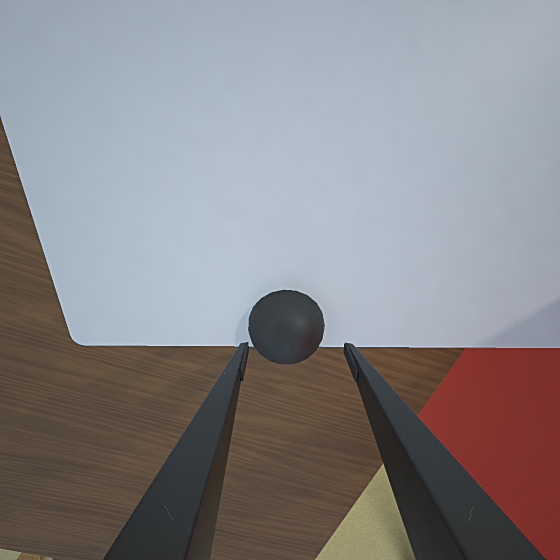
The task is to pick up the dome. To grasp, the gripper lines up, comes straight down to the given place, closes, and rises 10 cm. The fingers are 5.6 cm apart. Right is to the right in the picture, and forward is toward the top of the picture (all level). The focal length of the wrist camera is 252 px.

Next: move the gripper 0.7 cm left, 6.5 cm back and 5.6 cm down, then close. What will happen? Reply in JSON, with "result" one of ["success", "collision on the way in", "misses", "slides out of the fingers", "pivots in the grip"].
{"result": "misses"}

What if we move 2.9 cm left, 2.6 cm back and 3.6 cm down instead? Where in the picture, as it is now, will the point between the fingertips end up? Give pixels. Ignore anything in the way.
(254, 348)

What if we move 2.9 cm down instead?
(293, 322)

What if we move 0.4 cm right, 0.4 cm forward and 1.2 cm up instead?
(305, 354)

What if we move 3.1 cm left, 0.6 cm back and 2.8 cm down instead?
(250, 331)
